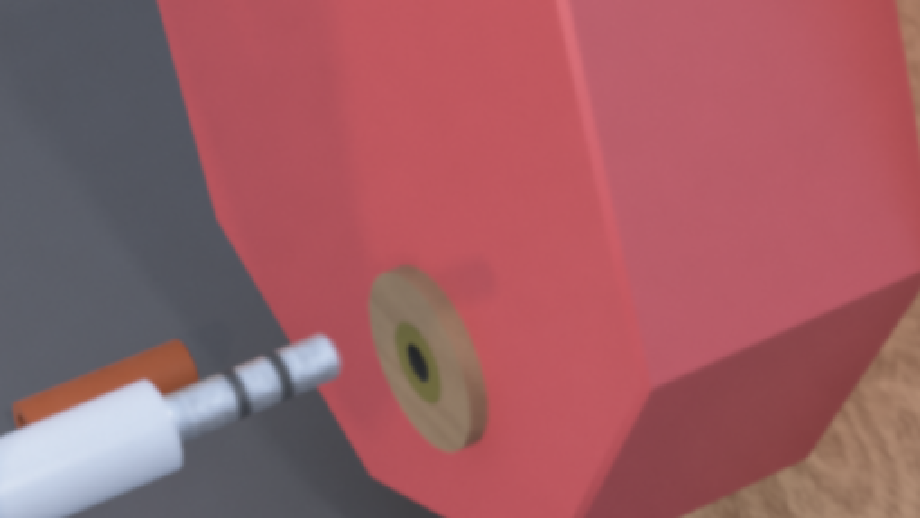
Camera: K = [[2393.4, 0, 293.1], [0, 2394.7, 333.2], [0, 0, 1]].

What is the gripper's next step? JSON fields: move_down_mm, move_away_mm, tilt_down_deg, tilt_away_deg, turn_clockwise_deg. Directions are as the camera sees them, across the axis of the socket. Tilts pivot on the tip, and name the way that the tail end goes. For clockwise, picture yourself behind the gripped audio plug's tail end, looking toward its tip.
{"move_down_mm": 3.3, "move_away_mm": 41.5, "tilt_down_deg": 0, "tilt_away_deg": 0, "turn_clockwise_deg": 0}
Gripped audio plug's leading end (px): (333, 353)
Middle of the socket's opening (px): (418, 362)
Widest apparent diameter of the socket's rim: 42 px
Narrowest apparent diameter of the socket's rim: 16 px
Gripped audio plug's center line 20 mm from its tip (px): (83, 456)
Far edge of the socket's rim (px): (410, 365)
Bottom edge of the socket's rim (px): (426, 382)
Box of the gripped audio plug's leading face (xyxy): [324, 337, 341, 369]
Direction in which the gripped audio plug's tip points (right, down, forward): [0.87, -0.35, 0.34]
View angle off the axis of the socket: 68°
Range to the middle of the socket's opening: 21.9 cm
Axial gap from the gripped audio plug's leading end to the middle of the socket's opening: 22.9 mm
